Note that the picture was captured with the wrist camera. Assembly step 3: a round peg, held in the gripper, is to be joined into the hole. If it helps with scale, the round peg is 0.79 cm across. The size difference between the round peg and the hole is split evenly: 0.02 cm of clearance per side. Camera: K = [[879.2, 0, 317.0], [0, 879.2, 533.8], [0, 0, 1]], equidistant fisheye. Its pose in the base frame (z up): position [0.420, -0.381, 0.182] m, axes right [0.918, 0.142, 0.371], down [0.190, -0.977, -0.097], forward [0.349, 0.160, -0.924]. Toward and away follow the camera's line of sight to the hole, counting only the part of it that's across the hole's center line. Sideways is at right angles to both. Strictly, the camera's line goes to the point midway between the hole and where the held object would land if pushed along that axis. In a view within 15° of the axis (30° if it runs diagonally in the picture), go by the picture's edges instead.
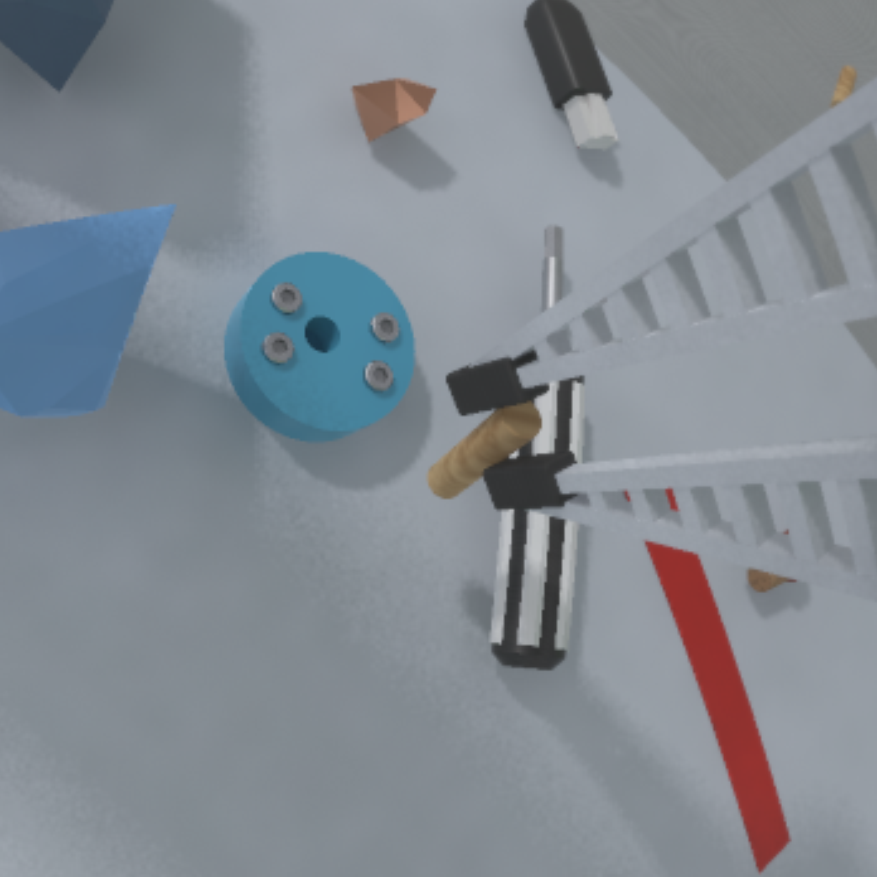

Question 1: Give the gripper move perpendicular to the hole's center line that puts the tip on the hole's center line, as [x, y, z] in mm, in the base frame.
[-25.5, 30.0, 0.0]

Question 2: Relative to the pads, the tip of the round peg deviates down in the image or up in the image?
Down

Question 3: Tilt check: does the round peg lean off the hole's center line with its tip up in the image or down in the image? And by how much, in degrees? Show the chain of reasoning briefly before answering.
Tip at (444, 480)
30 mm back along its center line: (513, 424)
If it were straight, that would be at (529, 455)
The difference has a component of 34.1 px up in the image
At about 5.68 px/mm, that's 34.1 / 5.68 = 6.0 mm
Its back end leans asin(6.0 / 30) = 12° that way, so its tip points down in the image
Answer: 12 degrees down

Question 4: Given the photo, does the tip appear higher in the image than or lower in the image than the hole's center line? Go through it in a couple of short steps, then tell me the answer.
Tip at (444, 480), hole at (322, 334)
Gap along the axis ≈ 15.6 mm
Pushed straight in, it lands at (409, 491)
Its miss has a component of 180.1 px down in the image
Scale that way ≈ 4.57 px/mm
Offset = 180.1 / 4.57 = 39.4 mm
Answer: Lower

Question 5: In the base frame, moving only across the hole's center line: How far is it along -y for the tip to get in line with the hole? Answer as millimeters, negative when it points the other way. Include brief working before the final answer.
Move down in the image ≈ -39.4 mm, along [0.63, -0.78, 0.00]
Move farther from the camera ≈ -0.8 mm, along [0.78, 0.63, 0.00]
y: -39.4 × -0.78 + -0.8 × 0.63 = 30.2 mm
Answer: -30.2

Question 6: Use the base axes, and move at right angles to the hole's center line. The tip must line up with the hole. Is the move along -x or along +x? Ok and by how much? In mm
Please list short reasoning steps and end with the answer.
Move down in the image ≈ -39.4 mm, along [0.63, -0.78, 0.00]
Move farther from the camera ≈ -0.8 mm, along [0.78, 0.63, 0.00]
x: -39.4 × 0.63 + -0.8 × 0.78 = -25.4 mm
Answer: 25.4 mm -x

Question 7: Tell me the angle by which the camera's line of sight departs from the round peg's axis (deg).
32

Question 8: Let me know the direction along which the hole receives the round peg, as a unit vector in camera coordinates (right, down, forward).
[-0.37, 0.10, 0.92]

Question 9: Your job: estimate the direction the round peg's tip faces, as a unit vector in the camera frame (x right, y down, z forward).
[-0.28, 0.28, 0.92]

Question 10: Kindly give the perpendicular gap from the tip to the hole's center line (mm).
39.4
